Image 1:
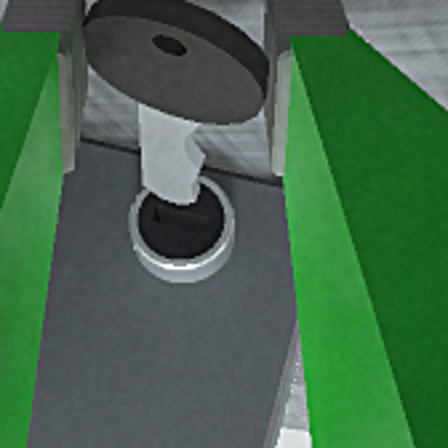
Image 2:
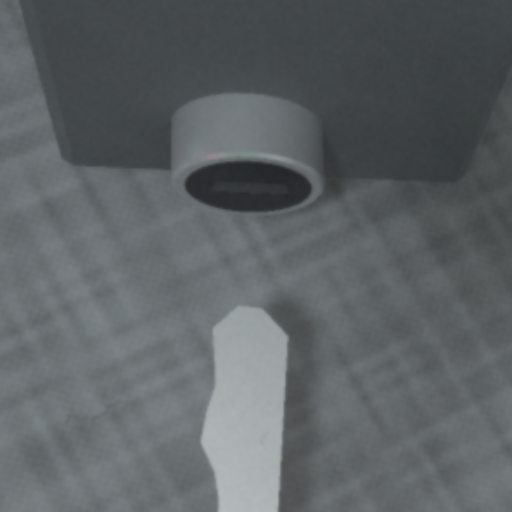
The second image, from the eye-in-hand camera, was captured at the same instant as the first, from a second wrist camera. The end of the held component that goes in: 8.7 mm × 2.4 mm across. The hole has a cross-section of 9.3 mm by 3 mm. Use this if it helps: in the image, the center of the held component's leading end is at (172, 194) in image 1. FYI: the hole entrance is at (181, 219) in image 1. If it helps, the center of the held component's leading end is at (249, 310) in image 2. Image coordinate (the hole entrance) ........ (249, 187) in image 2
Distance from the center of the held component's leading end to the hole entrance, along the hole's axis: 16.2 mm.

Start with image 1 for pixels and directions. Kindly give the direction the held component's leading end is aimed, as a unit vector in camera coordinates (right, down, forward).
[0.00, 0.50, 0.87]
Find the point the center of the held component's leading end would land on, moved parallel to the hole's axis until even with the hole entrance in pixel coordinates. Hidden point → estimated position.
(179, 231)
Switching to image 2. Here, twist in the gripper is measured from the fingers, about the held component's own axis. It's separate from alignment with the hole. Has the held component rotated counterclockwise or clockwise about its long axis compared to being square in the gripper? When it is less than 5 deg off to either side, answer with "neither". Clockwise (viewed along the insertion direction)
clockwise
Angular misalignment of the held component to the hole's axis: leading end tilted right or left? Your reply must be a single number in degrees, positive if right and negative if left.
+4
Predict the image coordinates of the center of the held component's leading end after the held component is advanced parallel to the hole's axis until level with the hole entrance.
(246, 179)
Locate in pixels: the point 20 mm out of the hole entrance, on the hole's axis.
(252, 347)
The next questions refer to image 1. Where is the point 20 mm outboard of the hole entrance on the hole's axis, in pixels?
(173, 171)
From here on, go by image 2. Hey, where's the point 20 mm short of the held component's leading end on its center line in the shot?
(238, 480)
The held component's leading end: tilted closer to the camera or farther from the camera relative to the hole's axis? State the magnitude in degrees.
farther, 1 deg
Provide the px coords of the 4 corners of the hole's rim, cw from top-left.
(208, 180), (289, 184), (288, 194), (208, 191)
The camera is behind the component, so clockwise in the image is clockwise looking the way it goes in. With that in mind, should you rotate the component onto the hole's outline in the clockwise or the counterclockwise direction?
Rotate it in the counterclockwise direction.
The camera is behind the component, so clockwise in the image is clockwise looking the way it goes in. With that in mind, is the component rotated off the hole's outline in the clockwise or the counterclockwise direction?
It's rotated off in the clockwise direction.
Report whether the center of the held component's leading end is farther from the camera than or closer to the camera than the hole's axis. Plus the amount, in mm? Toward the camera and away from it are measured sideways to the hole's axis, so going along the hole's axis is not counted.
closer, 2 mm
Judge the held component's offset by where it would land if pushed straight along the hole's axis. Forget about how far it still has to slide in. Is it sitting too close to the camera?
Yes
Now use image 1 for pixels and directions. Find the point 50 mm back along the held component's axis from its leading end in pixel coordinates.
(174, 35)
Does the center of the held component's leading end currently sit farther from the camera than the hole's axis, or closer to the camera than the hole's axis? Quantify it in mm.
closer, 2 mm
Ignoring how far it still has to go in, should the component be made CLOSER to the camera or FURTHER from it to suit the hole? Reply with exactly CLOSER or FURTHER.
FURTHER
